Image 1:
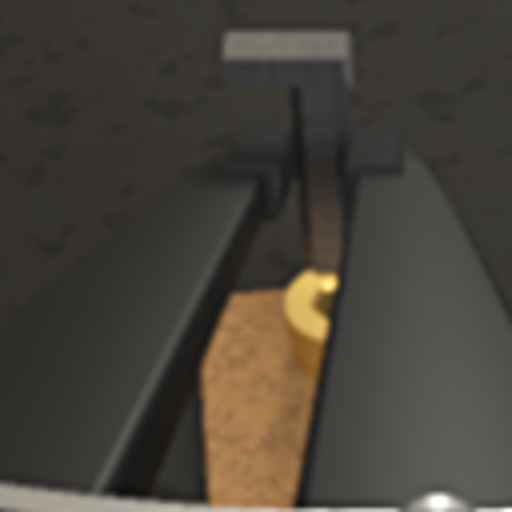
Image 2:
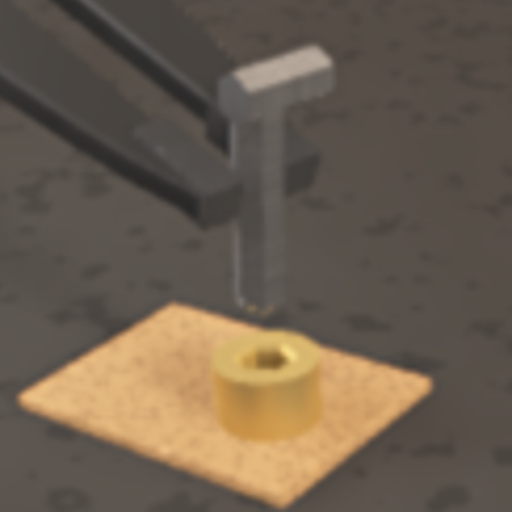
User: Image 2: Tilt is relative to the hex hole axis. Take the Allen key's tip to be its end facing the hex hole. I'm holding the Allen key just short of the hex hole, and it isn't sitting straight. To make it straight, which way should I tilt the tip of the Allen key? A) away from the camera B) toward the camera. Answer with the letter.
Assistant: B
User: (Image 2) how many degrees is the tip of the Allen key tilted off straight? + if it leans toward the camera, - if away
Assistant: -2.1°
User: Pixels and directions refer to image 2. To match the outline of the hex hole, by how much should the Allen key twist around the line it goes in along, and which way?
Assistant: Anticlockwise, 11.1°.
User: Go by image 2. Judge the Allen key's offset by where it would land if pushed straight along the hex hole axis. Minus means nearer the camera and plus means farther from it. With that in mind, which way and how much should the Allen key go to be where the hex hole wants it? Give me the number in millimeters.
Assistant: -1.8 mm
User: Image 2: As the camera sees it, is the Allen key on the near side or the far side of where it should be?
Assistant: the far side
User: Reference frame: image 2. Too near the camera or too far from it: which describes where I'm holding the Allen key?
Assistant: Too far from it.
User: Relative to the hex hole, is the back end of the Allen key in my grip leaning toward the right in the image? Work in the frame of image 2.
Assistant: Yes
